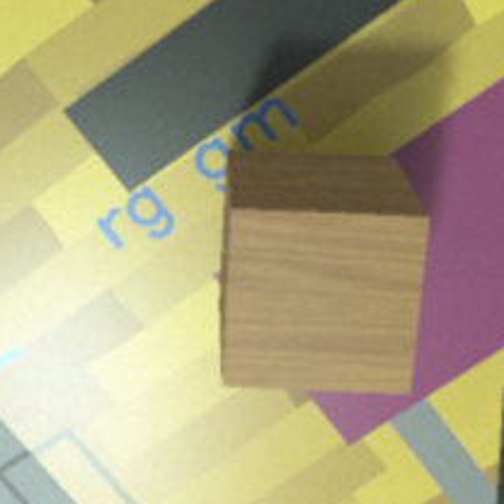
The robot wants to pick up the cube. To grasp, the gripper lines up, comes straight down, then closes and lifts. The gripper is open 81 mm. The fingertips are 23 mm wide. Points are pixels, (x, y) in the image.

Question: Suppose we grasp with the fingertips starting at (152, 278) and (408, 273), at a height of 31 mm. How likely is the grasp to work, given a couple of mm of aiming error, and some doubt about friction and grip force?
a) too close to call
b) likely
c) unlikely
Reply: a
